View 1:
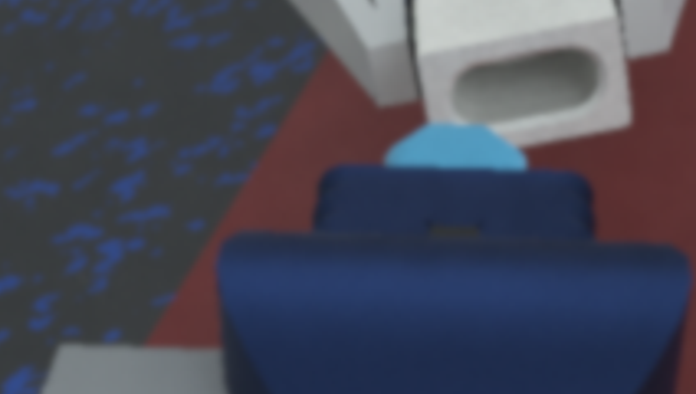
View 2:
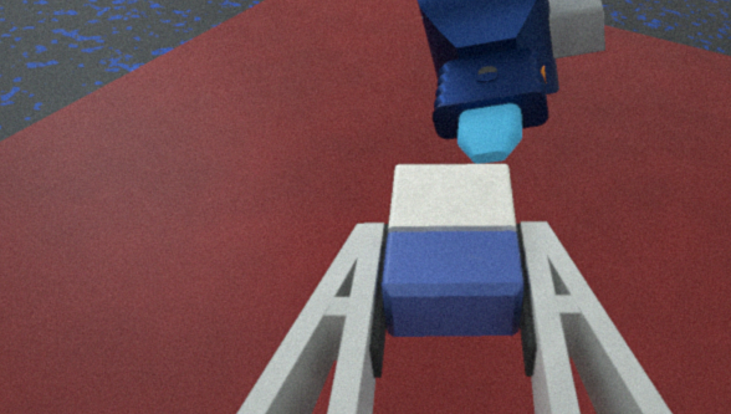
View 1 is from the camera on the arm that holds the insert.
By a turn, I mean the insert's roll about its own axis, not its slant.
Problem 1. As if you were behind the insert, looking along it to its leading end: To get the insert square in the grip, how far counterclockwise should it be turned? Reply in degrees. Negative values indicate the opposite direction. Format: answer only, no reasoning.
0

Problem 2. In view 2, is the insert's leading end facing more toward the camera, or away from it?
toward

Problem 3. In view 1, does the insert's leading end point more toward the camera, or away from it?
away
